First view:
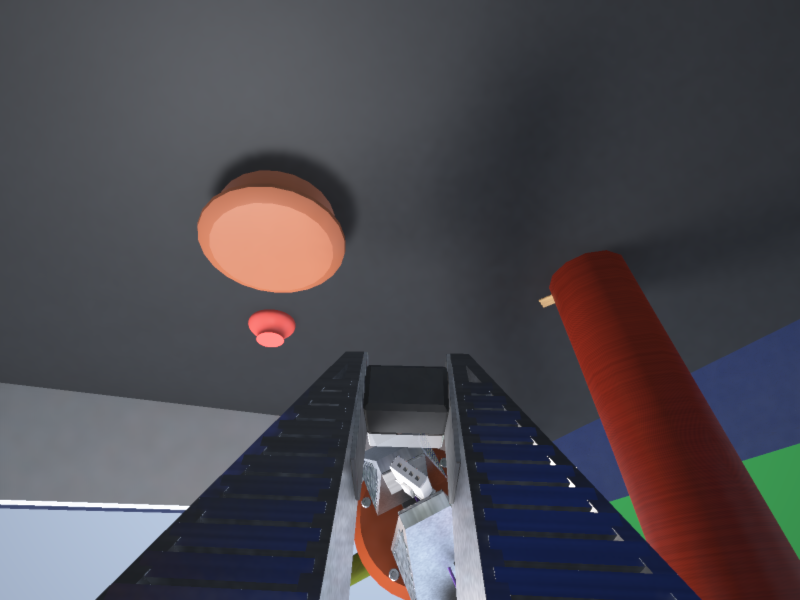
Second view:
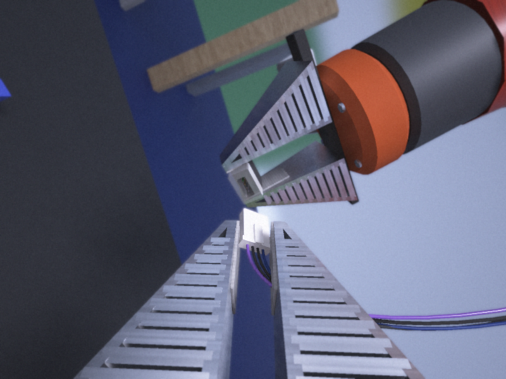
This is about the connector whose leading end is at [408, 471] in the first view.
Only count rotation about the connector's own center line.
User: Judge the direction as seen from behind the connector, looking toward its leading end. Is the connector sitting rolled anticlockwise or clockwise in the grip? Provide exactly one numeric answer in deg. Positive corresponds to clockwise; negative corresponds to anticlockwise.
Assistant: +28
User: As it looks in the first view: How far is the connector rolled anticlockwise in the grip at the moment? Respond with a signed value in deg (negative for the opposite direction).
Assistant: +28
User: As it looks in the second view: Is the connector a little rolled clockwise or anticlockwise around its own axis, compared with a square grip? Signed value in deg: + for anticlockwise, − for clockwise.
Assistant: -28
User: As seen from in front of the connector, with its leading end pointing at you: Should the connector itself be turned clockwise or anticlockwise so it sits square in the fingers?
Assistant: clockwise
